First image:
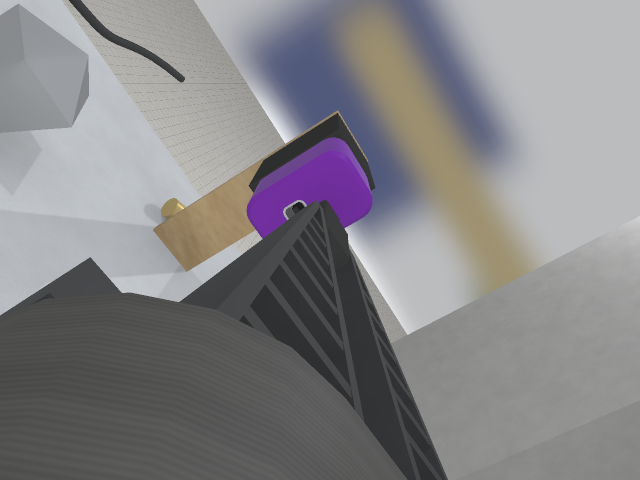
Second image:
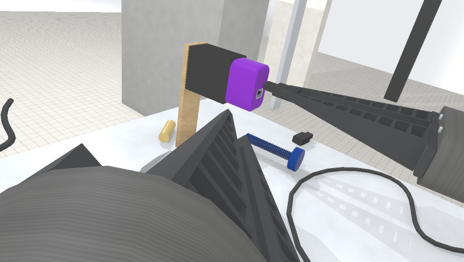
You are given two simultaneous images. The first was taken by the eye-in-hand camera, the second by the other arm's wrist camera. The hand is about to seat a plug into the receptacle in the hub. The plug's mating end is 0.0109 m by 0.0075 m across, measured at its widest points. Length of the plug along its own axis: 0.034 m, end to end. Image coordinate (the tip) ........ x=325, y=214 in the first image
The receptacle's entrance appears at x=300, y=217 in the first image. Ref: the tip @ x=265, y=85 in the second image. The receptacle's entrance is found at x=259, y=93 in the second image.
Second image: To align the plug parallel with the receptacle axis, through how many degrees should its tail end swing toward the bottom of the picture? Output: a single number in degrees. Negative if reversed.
0.0
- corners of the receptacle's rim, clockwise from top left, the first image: x=283, y=210, x=300, y=200, x=316, y=224, x=299, y=234
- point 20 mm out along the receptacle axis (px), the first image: x=296, y=236
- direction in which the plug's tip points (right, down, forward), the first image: [0.01, -0.37, 0.93]
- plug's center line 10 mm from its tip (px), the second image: x=274, y=88
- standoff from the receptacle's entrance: 3 mm
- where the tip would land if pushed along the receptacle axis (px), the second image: x=263, y=84
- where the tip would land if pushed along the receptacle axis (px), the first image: x=325, y=212
